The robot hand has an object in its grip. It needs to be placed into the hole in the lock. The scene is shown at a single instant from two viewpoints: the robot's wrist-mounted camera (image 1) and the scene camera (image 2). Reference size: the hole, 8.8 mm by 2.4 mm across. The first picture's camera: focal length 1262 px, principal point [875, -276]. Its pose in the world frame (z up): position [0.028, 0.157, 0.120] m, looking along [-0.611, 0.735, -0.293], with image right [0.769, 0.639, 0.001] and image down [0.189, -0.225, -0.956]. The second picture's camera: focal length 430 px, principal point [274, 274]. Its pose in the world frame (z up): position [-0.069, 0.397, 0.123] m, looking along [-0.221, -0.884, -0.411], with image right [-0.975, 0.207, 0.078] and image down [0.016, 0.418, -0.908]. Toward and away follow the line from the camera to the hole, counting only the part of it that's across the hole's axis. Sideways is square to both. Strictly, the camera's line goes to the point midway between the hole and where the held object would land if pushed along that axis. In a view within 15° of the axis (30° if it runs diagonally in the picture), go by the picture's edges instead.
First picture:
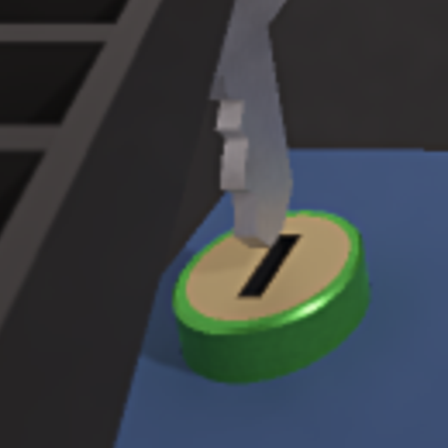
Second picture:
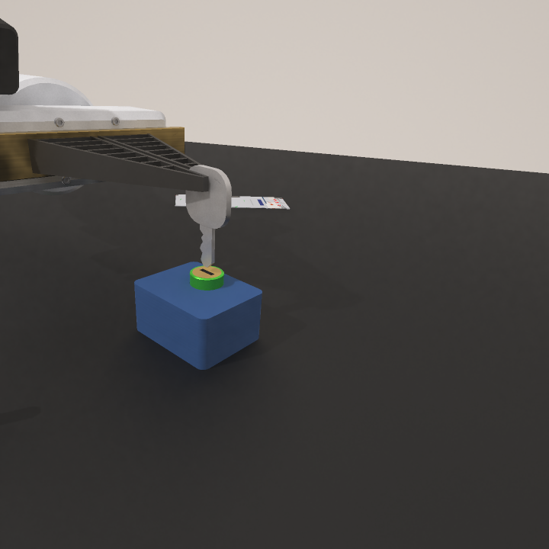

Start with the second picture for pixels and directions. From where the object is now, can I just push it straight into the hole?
Yes. It's lined up and straight, so push it straight in.
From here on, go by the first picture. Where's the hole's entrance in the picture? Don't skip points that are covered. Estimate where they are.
[270, 265]
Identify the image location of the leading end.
[266, 238]
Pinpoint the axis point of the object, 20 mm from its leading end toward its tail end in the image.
[235, 58]
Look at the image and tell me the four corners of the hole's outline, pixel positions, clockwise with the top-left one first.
[278, 235], [302, 235], [260, 298], [235, 298]
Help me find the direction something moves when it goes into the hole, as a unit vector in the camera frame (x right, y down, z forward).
[0.00, 0.96, 0.29]
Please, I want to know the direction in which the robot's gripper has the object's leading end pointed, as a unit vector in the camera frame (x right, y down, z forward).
[0.00, 0.95, 0.30]
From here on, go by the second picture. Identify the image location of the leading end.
[206, 266]
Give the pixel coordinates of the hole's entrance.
[207, 272]
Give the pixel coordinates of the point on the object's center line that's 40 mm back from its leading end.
[207, 186]
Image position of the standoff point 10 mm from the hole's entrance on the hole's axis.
[207, 253]
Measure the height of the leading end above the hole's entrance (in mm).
3.2 mm
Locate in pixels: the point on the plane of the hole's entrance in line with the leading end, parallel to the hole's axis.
[206, 272]
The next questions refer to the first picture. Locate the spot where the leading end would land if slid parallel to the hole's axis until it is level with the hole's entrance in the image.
[270, 266]
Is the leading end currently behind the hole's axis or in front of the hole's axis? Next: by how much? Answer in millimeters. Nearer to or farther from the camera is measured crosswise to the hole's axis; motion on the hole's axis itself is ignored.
in front, 0.1 mm
